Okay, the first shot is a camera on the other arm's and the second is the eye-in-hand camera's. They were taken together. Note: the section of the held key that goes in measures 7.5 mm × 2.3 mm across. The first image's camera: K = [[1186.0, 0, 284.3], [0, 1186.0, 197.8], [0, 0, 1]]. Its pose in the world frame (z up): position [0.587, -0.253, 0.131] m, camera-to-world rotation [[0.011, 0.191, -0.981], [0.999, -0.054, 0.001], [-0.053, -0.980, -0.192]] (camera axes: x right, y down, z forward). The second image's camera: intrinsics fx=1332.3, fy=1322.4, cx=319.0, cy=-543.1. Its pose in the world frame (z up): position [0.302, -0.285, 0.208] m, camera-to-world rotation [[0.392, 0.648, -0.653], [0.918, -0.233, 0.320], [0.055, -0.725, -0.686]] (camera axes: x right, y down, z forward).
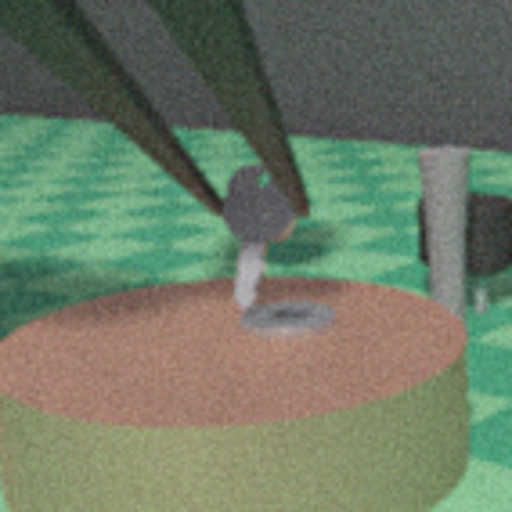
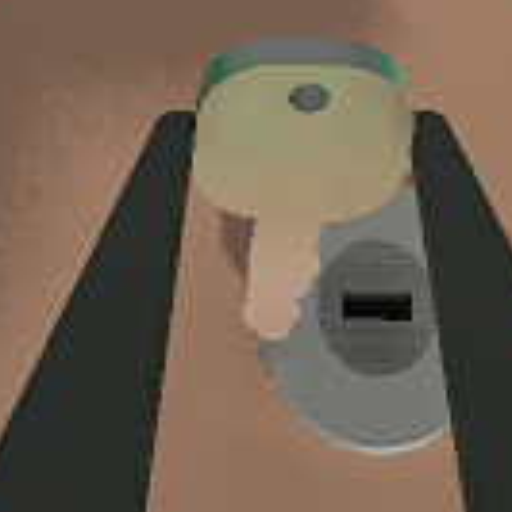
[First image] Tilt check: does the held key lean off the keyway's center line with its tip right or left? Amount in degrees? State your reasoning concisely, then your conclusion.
Tip at (246, 308)
30 mm back along its center line: (261, 203)
If it were straight, that would be at (239, 203)
The difference has a component of 20.9 px right
At about 3.58 px/mm, that's 20.9 / 3.58 = 5.8 mm
Its back end leans asin(5.8 / 30) = 11° that way, so its tip points left
So: 11° left

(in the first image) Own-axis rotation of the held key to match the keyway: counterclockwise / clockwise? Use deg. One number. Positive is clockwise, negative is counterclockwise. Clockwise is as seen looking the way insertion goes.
1

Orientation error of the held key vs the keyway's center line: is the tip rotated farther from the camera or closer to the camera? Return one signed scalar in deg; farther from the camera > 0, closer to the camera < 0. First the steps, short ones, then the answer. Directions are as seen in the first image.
If it were straight, the held key would be seen about 74° from end-on
It's seen about 92° from end-on
Its back end leans 92 - 74 = 18° farther from the camera, so its tip points closer to the camera
So: -18

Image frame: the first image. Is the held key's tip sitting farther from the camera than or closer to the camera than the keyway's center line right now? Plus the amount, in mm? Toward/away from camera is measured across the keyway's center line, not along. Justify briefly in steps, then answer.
The first image: tip at (246, 308), keyway at (288, 314)
The second image: tip at (275, 329), keyway at (376, 306)
Let g be the gap along the axis, d the offset away from the first image's camera, and s the offset to the right in the first image
s ≈ -11.5 mm
In the first image it looks 2.3 mm out along the axis: 0.96 g + 0.29 d + 0.01 s = 2.3
In the second image it looks -9.6 mm across the axis (right is positive): -0.7 d + 0.71 s = -9.6
Solving: g = 1.9 mm, d = 2.1 mm
So: 2.1 mm farther

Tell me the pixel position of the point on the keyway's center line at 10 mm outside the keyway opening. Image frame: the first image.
(286, 279)

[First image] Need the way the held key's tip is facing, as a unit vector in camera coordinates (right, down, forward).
[-0.14, 0.98, -0.12]

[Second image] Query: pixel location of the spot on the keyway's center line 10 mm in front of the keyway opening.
(384, 279)

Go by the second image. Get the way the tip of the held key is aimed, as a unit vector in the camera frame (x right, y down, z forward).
[-0.10, 0.92, 0.38]

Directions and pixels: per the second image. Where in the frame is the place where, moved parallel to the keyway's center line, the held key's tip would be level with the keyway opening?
(274, 334)

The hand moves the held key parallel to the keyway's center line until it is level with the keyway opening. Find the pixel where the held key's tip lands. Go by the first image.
(246, 314)
